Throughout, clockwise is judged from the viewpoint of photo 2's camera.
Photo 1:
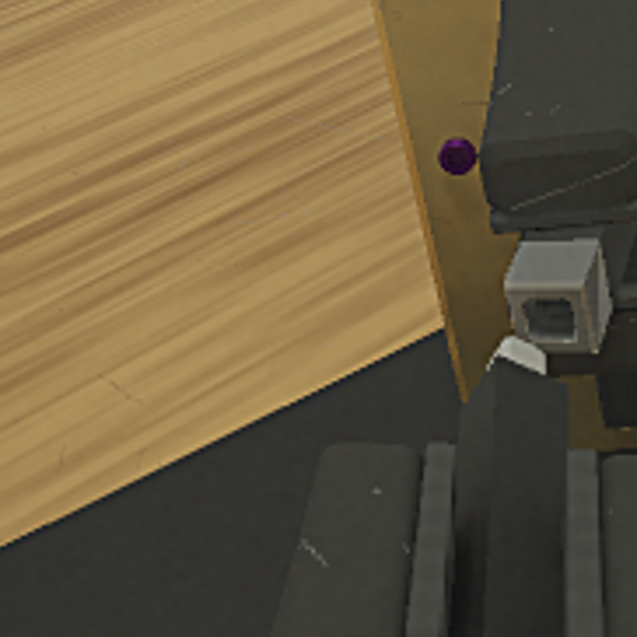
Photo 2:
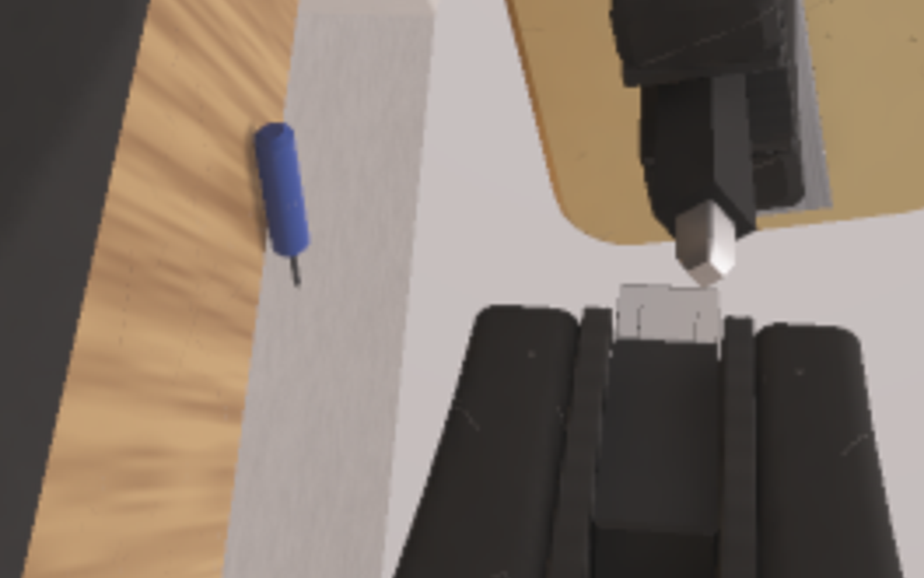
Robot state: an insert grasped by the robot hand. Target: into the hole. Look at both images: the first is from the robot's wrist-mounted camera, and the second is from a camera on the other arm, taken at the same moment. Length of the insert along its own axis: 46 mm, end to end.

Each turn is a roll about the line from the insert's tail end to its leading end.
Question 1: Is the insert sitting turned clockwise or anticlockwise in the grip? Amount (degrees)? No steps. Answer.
26 degrees anticlockwise
